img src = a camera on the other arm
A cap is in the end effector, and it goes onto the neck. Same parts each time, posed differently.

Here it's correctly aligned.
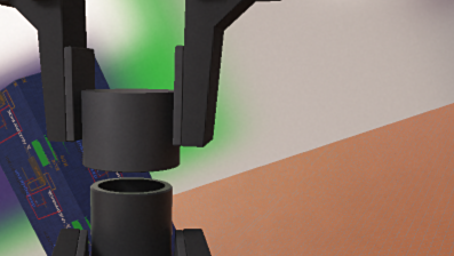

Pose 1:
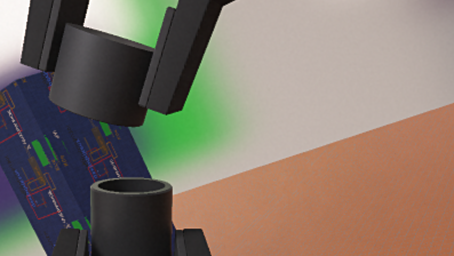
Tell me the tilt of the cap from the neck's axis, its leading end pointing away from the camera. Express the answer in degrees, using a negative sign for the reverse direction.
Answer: 6
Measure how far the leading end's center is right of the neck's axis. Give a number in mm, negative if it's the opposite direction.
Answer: -11
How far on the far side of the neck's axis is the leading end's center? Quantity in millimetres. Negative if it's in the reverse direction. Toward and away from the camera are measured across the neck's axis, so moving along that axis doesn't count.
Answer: 4
